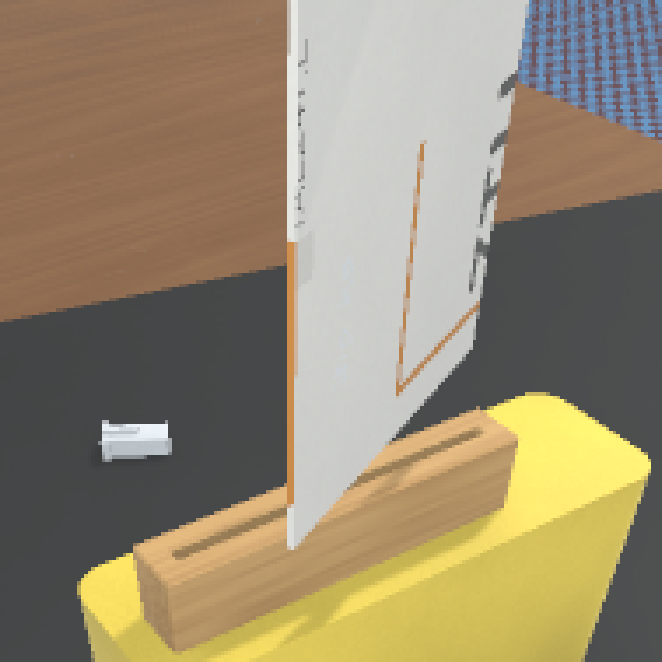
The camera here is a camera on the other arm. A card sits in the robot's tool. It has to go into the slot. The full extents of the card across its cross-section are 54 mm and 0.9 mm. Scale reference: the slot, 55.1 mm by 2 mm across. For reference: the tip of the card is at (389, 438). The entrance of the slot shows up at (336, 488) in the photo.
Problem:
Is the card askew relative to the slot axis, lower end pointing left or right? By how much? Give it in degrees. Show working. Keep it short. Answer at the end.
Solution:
Lower end at (389, 438)
30 mm back along its center line: (414, 181)
If it were straight, that would be at (414, 181)
The difference has a component of 0.0 px left
At about 9.28 px/mm, that's 0.0 / 9.28 = 0.0 mm
Its upper end leans asin(0.0 / 30) = 0° that way
Answer: 0°
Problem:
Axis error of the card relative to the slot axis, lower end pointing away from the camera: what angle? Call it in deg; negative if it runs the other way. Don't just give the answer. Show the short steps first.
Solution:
If it were straight, the card would be seen about 58° from end-on
It's seen about 58° from end-on
Its upper end leans 58 - 58 = 0°
Answer: 0
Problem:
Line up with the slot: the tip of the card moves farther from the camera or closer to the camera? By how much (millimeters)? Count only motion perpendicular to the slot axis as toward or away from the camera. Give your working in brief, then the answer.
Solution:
Lower end at (389, 438), slot at (336, 488)
Gap along the axis ≈ 11.2 mm
Pushed straight in, it lands at (382, 510)
Its miss has a component of 19.7 px closer to the camera
Scale that way ≈ 4.17 px/mm
Offset = 19.7 / 4.17 = 4.7 mm
Answer: Farther, 4.7 mm
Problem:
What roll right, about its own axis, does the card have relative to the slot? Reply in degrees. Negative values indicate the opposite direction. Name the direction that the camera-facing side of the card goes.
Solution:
27
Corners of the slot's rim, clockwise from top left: (172, 549), (474, 427), (482, 433), (180, 557)
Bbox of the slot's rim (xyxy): [172, 427, 482, 557]
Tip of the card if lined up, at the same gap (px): (340, 416)
